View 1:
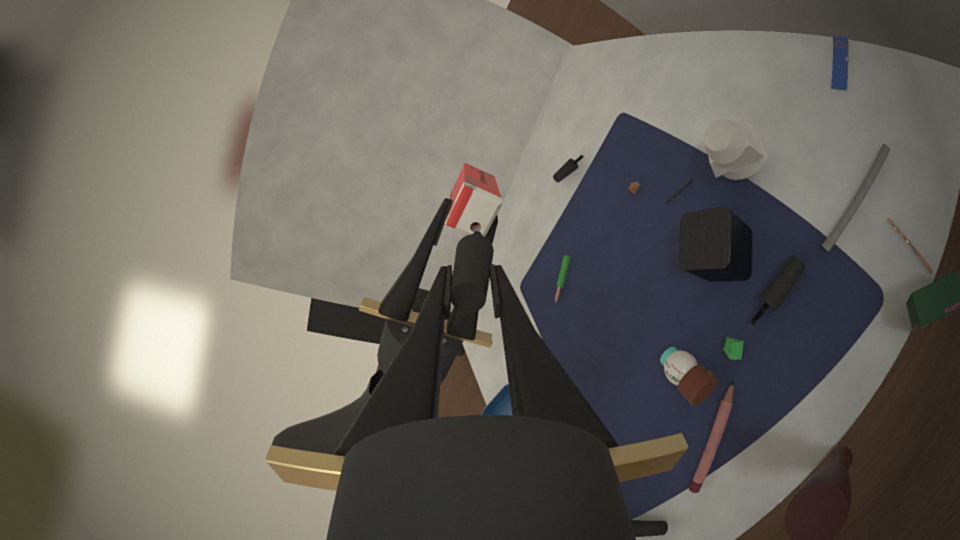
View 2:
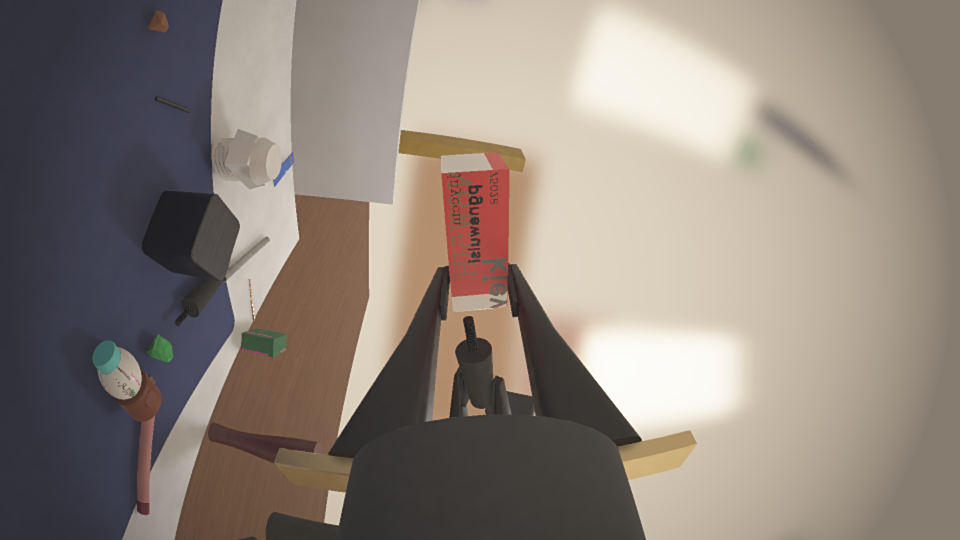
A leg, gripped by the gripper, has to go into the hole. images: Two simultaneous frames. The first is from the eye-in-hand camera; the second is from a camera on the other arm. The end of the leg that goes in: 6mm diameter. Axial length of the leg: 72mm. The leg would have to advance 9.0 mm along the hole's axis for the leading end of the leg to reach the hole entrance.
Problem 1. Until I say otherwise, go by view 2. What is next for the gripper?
Swing the leg's rear end 5 degrees left, pivoting on its tip. Shift the leg 1.4 mm right and 1.2 mm away from the camera. Then guide it straight in.
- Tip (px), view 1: (477, 234)
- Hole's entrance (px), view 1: (475, 227)
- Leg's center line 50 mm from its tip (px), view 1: (471, 274)
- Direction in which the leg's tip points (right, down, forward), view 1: [0.05, -0.49, 0.87]
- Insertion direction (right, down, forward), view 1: [-0.04, -0.49, 0.87]
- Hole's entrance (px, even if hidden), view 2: (470, 304)
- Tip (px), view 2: (468, 319)
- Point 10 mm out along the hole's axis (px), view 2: (470, 318)
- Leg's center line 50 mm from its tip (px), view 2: (478, 378)
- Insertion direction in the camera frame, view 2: [-0.03, -0.84, -0.54]
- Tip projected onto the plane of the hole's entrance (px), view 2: (467, 306)
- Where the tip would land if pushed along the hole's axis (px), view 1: (476, 229)
